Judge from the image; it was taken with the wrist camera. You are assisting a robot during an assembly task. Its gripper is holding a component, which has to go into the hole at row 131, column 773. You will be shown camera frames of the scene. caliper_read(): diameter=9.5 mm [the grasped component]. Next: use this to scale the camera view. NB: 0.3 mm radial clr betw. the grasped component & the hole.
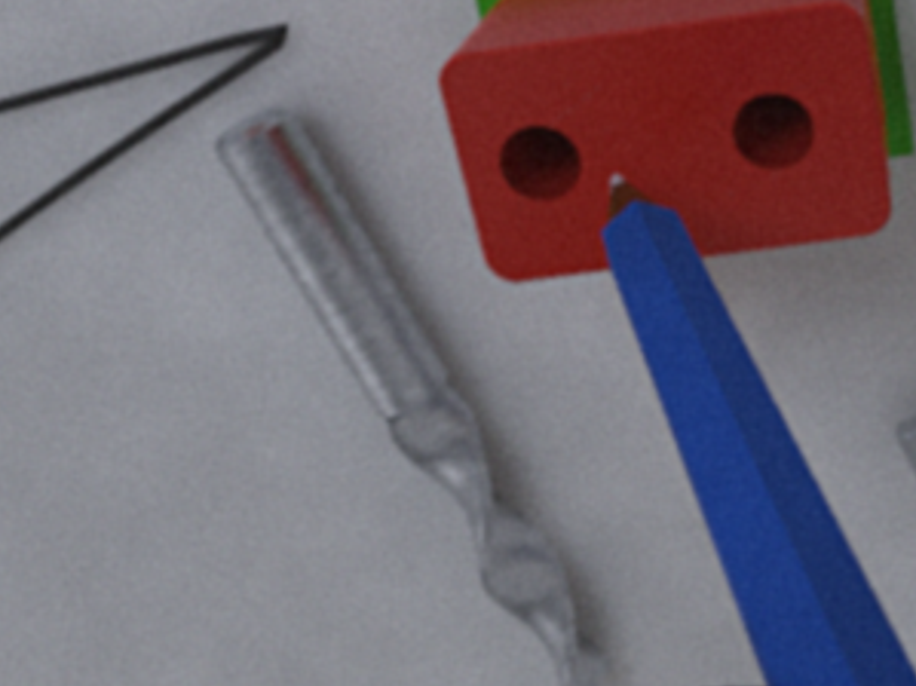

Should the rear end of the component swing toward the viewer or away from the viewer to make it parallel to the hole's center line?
away
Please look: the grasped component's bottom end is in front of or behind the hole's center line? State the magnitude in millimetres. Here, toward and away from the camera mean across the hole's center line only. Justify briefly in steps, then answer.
Leading end at [615, 178], hole at [773, 131]
Gap along the axis ≈ 4.1 mm
Pushed straight in, it lands at [621, 165]
Its miss has a component of 70.8 px away from the viewer
Scale that way ≈ 7.52 px/mm
Offset = 70.8 / 7.52 = 9.4 mm
Final answer: behind, 9.4 mm
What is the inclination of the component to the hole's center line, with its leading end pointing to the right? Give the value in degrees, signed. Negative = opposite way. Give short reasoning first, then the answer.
Leading end at [615, 178]
50 mm back along its center line: [710, 392]
If it were straight, that would be at [523, 413]
The difference has a component of 176.0 px to the right
At about 11.63 px/mm, that's 176.0 / 11.63 = 15.1 mm
Its rear end leans asin(15.1 / 50) = 18° that way, so its leading end points to the left
Final answer: -18
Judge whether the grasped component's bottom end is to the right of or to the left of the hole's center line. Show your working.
Leading end at [615, 178], hole at [773, 131]
Gap along the axis ≈ 4.1 mm
Pushed straight in, it lands at [621, 165]
Its miss has a component of 138.4 px to the left
Scale that way ≈ 8.19 px/mm
Offset = 138.4 / 8.19 = 16.9 mm
Final answer: left
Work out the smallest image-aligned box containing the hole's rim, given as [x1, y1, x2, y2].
[732, 92, 814, 169]
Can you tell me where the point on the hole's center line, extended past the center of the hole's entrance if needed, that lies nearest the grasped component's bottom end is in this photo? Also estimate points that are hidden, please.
[771, 144]
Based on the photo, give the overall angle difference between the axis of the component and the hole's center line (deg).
18°
